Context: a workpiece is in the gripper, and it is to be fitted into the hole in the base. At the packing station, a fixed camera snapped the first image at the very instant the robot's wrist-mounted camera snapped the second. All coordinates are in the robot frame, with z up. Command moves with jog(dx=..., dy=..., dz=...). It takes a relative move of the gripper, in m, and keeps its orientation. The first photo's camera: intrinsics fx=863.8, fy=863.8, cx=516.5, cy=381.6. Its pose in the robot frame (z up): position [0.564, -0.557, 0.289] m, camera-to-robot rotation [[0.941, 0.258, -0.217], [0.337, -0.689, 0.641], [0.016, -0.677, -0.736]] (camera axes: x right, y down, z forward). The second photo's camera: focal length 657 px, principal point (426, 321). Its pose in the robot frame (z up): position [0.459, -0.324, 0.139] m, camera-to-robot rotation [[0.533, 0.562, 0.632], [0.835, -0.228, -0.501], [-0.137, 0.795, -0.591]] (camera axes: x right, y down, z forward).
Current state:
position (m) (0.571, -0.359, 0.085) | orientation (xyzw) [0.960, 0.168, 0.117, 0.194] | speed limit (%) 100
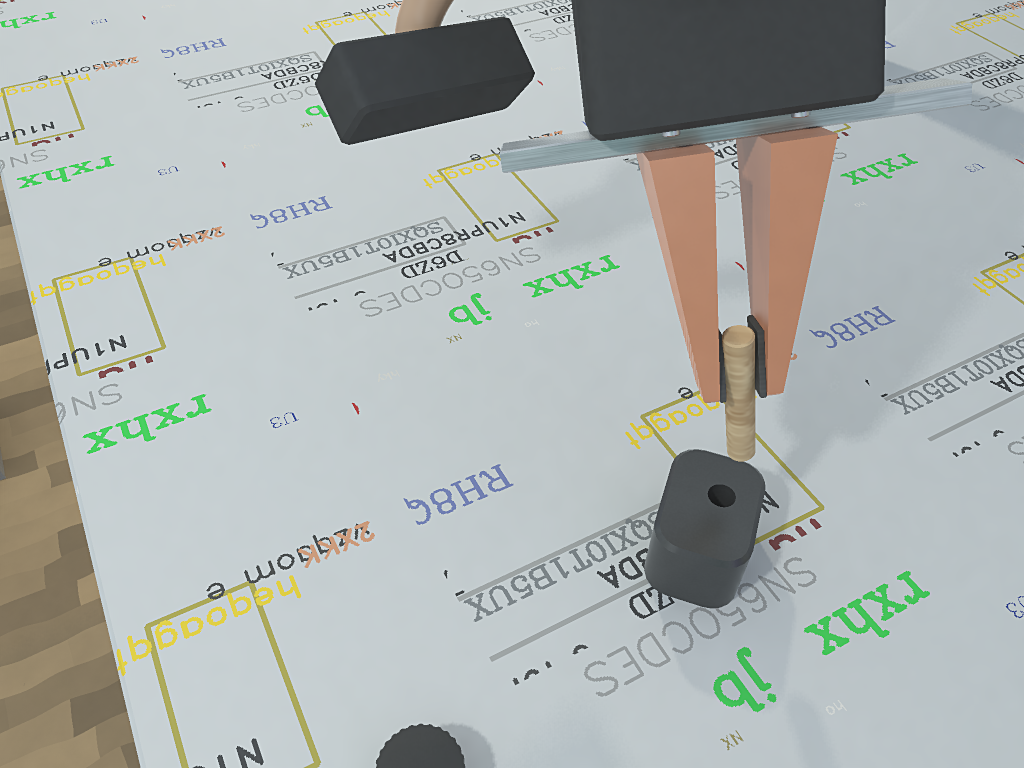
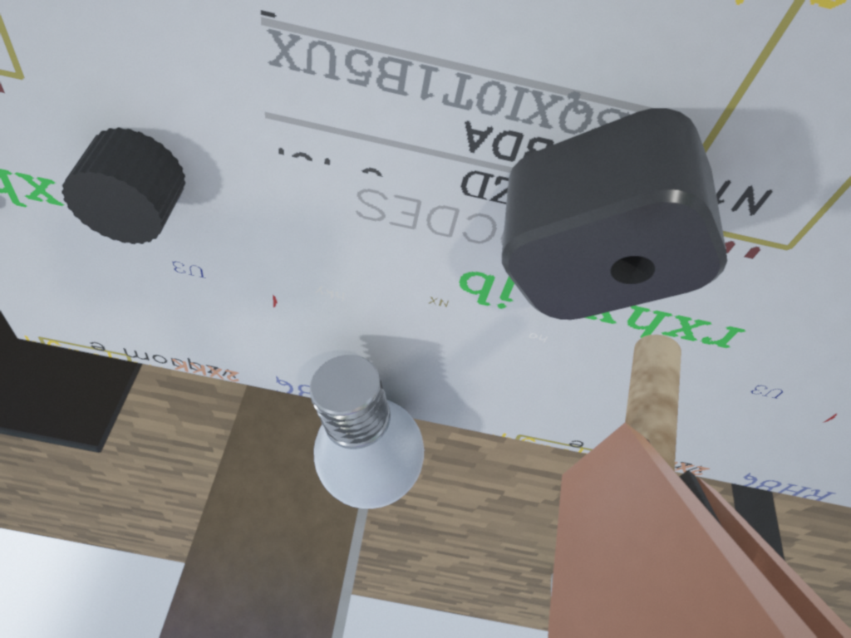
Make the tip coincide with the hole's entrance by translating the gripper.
jog(dx=-0.002, dy=-0.004, dz=-0.022)
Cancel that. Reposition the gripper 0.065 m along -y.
jog(dx=0.000, dy=-0.065, dz=0.000)
